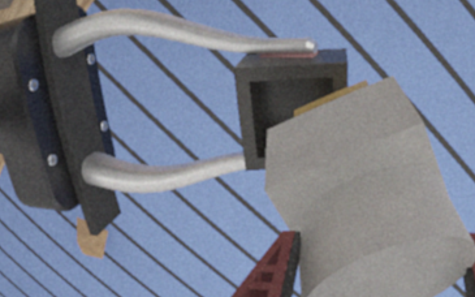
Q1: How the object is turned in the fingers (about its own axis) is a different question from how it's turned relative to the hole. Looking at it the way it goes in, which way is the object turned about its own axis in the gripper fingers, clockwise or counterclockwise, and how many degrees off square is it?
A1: 21° counterclockwise
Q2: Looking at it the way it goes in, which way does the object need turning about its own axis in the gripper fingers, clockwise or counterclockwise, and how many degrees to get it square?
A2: 21° clockwise
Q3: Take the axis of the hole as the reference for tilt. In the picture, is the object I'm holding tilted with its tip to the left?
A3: Yes
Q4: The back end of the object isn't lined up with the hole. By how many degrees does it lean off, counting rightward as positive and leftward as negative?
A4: +6°
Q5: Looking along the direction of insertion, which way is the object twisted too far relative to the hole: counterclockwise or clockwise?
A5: counterclockwise
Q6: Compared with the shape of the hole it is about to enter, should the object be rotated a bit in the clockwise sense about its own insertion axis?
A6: Yes
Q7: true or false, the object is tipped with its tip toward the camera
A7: true
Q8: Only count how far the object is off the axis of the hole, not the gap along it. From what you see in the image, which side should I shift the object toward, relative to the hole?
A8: The left
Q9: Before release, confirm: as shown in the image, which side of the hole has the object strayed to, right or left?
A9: Right
